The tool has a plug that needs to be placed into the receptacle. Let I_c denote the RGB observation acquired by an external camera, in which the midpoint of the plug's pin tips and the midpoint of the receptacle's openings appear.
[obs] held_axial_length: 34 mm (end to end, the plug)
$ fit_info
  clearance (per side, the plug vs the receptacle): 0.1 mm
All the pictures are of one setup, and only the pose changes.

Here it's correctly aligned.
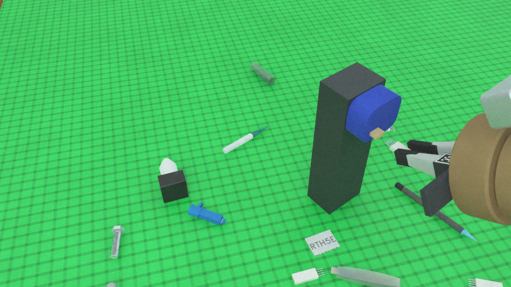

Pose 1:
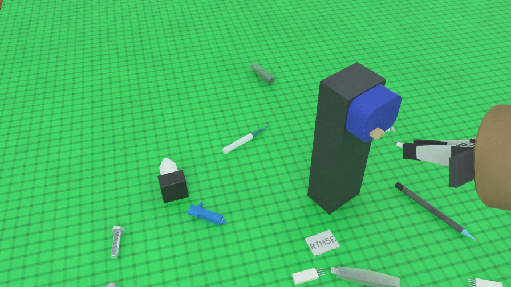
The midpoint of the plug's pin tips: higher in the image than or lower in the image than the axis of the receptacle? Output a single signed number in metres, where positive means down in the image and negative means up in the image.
-0.0026

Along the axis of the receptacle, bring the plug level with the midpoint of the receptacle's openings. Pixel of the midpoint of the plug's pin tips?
(384, 135)

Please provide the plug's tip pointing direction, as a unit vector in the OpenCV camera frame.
[-0.54, -0.33, 0.77]

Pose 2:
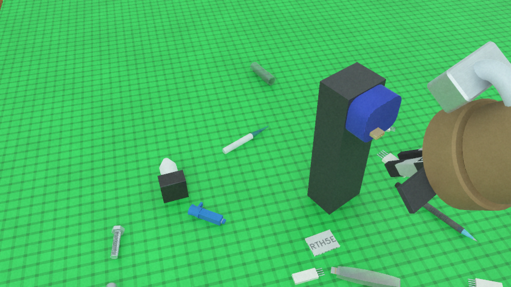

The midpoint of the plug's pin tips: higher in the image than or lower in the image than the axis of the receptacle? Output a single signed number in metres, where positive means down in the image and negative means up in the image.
0.0129

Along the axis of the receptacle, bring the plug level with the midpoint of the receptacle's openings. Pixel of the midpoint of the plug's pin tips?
(372, 147)

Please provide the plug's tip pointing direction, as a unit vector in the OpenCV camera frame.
[-0.63, -0.57, 0.53]

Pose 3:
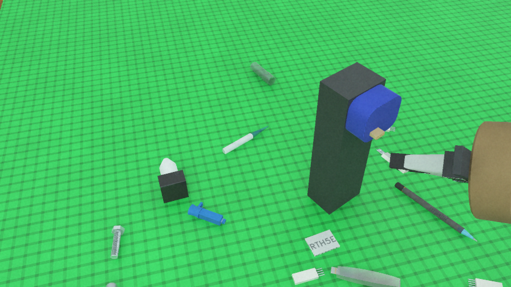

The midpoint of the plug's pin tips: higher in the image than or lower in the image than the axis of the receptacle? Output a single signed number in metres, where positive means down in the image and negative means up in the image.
0.0116

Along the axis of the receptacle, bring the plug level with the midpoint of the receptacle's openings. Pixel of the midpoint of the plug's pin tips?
(374, 146)

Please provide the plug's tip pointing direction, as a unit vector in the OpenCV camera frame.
[-0.66, -0.60, 0.44]
